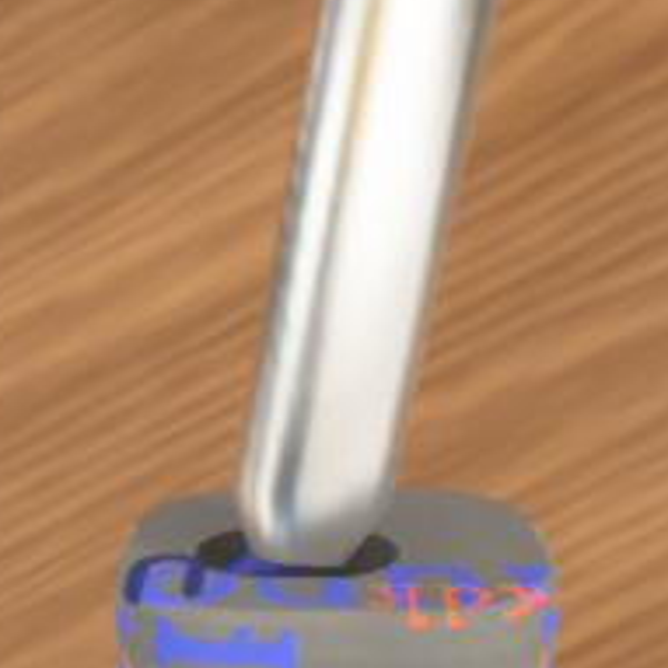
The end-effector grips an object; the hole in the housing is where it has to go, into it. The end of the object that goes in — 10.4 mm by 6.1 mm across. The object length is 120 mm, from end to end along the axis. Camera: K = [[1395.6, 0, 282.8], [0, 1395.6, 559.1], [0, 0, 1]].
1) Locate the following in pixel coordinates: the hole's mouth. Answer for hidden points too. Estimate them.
[297, 551]

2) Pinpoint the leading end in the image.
[297, 556]

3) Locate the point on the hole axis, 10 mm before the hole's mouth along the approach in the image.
[295, 398]

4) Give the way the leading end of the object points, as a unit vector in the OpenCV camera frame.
[-0.19, 0.95, 0.25]

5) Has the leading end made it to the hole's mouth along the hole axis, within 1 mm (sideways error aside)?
Yes

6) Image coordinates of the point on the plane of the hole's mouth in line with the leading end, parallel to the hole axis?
[297, 569]

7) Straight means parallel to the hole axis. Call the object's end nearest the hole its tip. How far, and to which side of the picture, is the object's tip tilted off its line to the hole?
11.4° to the left

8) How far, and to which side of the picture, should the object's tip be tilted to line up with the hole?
11.4° to the right

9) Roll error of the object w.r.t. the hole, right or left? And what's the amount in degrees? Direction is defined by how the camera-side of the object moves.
Right, 27.4 deg

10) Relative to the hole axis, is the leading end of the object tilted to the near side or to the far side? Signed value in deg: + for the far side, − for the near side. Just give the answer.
-6.9

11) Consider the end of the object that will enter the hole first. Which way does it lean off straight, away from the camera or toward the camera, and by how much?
Toward the camera, 6.9°

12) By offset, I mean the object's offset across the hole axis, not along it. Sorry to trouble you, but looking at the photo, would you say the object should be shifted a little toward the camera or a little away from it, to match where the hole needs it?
away

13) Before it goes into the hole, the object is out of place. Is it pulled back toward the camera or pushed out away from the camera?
Pulled back
